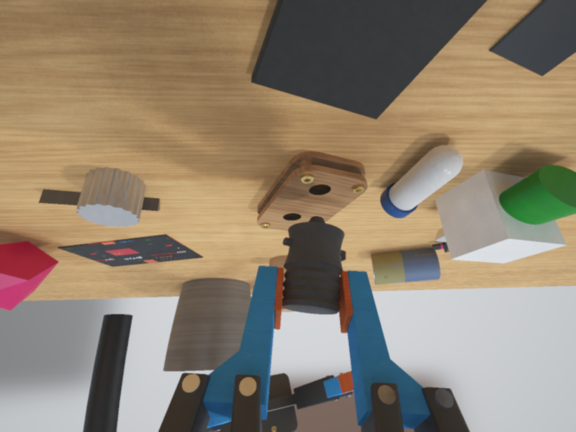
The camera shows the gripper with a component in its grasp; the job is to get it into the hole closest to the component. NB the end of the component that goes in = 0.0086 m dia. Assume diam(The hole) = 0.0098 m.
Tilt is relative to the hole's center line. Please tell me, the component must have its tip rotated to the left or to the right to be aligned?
To the left.
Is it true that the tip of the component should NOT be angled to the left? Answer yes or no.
no
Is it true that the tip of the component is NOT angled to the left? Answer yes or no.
yes
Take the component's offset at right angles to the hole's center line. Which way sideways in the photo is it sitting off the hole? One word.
left
